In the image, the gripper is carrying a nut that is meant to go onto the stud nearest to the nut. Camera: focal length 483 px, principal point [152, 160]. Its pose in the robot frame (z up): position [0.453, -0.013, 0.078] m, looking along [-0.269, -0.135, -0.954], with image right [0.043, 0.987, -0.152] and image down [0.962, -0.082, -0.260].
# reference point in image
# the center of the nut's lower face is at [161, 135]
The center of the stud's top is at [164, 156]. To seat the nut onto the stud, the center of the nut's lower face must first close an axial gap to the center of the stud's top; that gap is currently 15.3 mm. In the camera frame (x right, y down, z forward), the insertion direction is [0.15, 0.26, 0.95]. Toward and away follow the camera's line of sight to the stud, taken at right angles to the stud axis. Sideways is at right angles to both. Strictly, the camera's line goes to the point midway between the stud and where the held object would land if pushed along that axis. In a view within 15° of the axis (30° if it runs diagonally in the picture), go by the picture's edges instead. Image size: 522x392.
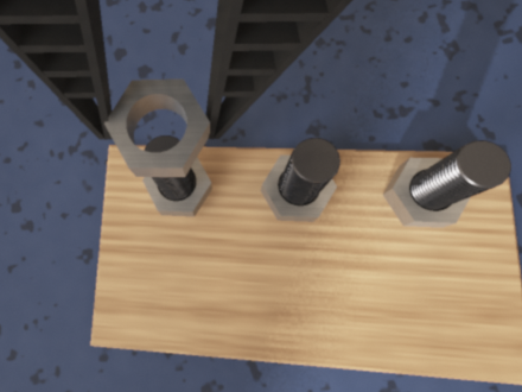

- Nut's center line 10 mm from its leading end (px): [156, 123]
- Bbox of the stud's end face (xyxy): [142, 135, 186, 177]
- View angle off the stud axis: 17°
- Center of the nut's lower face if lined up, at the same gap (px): [155, 138]
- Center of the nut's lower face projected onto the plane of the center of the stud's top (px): [169, 153]
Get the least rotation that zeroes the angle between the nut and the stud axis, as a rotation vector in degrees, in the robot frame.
[2, -3, 0]
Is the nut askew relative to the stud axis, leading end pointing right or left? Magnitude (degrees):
0°
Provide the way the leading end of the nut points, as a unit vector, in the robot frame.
[-0.05, -0.03, -1.00]
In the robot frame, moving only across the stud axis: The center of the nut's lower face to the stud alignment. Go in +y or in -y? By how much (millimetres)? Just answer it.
-y, 1 mm
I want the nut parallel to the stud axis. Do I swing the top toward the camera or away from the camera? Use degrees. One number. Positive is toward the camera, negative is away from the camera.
-3
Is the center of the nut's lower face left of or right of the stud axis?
Right
